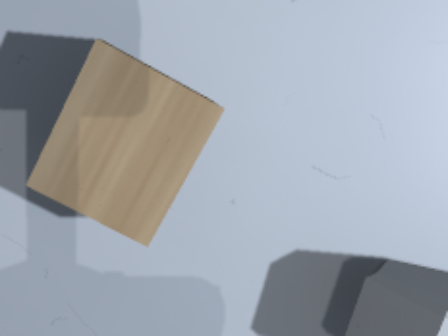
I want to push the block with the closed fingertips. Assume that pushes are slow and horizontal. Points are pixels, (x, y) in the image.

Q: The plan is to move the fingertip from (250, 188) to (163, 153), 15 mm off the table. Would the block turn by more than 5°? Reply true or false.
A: false

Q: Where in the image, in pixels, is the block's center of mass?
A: (124, 139)

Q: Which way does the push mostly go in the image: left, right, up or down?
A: left
